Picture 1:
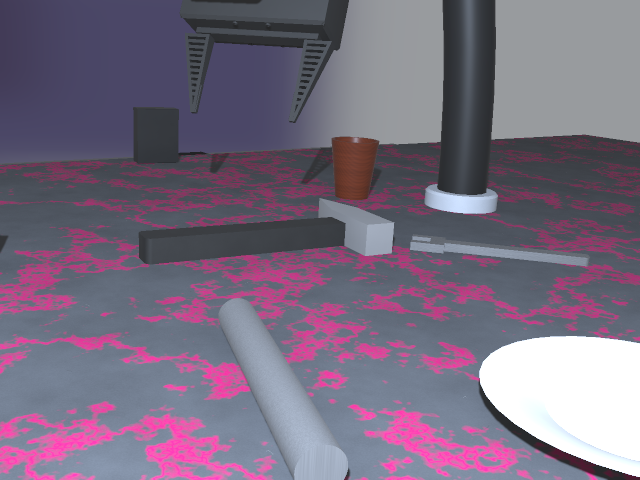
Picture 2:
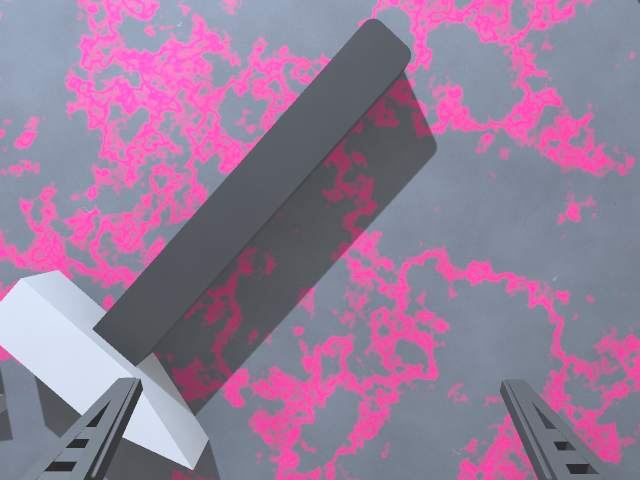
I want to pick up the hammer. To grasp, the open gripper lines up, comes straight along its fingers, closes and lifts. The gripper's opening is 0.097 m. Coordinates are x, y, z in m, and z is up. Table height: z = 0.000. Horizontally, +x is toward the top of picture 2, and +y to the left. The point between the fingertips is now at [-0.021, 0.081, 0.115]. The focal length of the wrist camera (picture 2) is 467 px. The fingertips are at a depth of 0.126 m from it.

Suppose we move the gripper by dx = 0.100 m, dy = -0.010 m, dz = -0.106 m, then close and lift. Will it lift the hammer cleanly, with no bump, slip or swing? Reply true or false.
false
